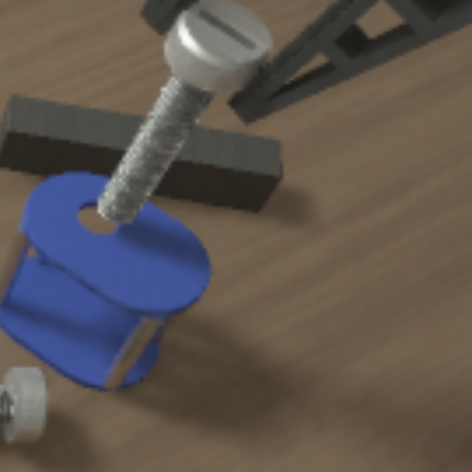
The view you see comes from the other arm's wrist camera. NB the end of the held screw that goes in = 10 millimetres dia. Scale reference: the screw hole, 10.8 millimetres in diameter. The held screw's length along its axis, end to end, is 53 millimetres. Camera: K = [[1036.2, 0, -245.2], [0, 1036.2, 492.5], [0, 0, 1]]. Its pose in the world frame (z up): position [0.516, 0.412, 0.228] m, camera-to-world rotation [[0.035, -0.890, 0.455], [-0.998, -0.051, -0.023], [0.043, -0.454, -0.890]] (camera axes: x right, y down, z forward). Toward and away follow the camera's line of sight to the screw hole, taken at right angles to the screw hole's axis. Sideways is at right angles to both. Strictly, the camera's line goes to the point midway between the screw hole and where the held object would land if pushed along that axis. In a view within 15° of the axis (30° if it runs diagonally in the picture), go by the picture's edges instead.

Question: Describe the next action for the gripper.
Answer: Swing the held screw's rear end 3.7 degrees to the left, pivoting on its leading end. Move the held screw 2.8 mm to the left. Then slide it straight in.
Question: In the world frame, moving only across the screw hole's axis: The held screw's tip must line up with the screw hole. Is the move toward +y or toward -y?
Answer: +y
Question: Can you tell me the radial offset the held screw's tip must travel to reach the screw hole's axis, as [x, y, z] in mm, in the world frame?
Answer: [1.5, 2.4, 0.0]
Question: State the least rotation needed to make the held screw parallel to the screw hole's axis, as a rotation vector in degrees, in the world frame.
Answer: [-3, 2, 0]
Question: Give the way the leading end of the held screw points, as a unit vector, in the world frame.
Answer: [0.04, 0.05, -1.00]
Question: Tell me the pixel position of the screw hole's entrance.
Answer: (99, 217)
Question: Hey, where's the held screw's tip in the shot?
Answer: (116, 209)
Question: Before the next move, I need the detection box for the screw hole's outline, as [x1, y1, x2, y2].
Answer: [77, 201, 121, 234]
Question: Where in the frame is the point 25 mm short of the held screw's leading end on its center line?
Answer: (162, 134)
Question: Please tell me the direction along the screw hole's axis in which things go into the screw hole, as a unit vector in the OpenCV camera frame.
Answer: [-0.04, 0.45, 0.89]
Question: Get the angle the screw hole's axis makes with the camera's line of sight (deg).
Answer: 46.0
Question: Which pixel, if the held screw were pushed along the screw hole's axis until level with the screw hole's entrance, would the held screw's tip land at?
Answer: (109, 222)
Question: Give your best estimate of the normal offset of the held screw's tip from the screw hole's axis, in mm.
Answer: 2.8
